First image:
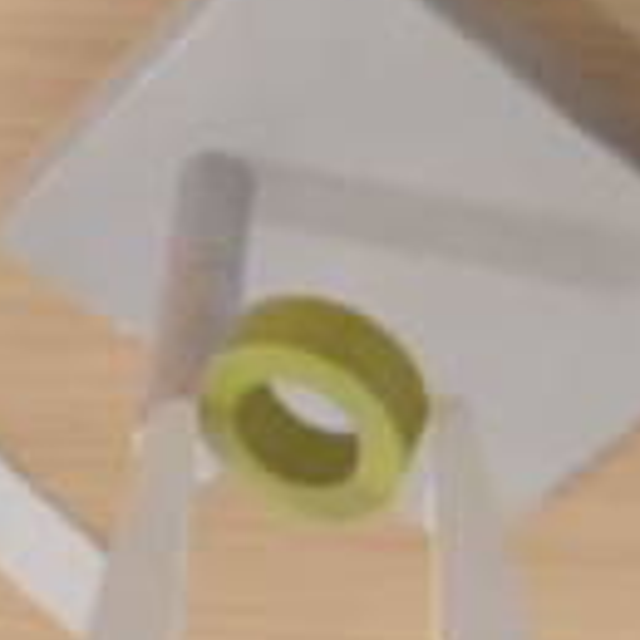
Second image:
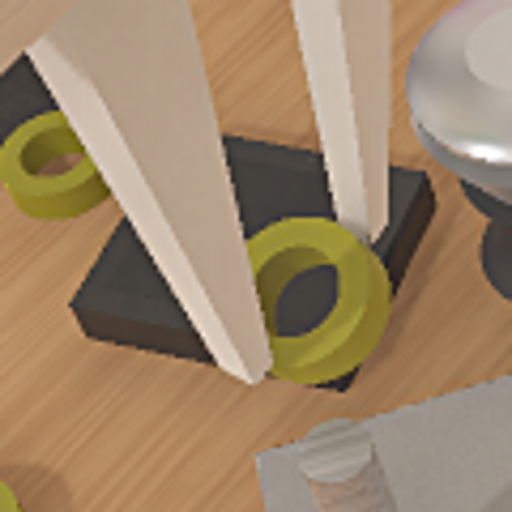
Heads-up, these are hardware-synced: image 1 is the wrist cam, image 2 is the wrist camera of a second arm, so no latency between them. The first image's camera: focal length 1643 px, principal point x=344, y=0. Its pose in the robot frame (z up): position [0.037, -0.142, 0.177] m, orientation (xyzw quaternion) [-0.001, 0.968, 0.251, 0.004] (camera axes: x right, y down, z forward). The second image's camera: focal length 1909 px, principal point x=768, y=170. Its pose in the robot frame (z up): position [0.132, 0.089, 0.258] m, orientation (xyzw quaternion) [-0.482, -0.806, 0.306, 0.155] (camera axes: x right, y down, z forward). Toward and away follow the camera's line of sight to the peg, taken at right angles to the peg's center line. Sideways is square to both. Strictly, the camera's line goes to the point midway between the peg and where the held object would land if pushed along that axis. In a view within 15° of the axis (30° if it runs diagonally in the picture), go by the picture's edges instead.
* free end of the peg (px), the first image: x=179, y=450
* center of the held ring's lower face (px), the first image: x=325, y=380
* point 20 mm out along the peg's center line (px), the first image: x=157, y=618
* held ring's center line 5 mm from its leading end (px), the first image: x=305, y=417
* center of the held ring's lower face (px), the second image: x=318, y=309
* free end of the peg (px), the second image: x=335, y=450
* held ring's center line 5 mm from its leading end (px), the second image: x=302, y=297
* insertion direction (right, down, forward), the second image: [0.05, 0.64, 0.76]
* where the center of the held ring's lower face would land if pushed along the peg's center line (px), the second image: x=325, y=327
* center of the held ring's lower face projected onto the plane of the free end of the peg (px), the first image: x=326, y=351

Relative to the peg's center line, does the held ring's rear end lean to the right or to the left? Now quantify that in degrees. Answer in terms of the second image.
left, 16 degrees

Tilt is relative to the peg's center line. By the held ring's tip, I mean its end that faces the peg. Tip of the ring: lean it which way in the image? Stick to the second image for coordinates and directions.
Left

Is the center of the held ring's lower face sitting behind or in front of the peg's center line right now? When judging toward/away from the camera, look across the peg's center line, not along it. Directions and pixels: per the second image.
behind

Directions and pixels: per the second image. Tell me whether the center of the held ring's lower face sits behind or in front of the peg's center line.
behind

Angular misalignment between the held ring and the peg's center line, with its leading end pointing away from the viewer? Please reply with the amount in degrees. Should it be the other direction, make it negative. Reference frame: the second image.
12

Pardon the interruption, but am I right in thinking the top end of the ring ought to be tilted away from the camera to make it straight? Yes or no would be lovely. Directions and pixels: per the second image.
Yes

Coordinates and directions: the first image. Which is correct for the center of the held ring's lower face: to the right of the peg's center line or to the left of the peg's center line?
right

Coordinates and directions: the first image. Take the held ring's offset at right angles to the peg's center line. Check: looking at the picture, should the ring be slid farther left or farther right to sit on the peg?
Farther left
